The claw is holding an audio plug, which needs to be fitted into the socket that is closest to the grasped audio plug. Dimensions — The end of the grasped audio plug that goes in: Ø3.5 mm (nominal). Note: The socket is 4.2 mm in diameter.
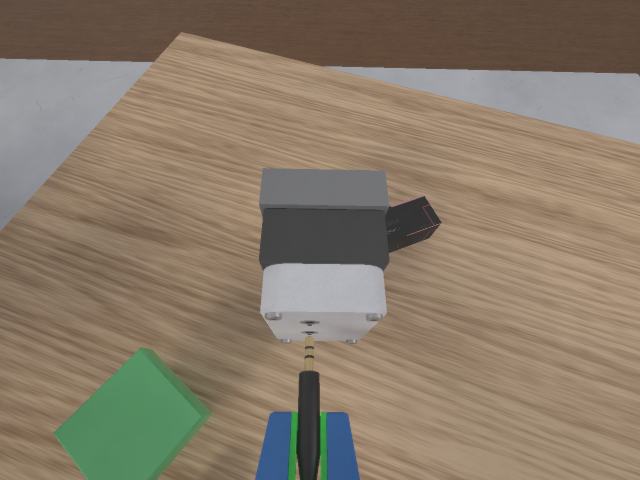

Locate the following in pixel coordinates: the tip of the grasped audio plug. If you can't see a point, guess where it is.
[309, 337]
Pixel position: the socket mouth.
[309, 322]
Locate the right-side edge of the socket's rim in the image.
[315, 322]
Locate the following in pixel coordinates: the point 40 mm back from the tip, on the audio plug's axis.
[308, 462]
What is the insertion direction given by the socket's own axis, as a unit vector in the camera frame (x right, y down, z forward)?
[0.01, -0.90, 0.44]
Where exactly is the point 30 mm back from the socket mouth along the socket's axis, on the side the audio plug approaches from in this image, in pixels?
[308, 407]
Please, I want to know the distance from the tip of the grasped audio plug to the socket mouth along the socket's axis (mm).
5.7 mm
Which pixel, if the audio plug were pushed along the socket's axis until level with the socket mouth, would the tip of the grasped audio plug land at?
[309, 322]
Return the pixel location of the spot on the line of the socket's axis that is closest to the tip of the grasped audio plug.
[309, 337]
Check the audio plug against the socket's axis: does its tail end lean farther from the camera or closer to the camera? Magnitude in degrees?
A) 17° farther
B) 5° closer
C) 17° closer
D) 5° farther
C
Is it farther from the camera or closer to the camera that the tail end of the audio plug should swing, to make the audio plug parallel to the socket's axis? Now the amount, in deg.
farther, 17°
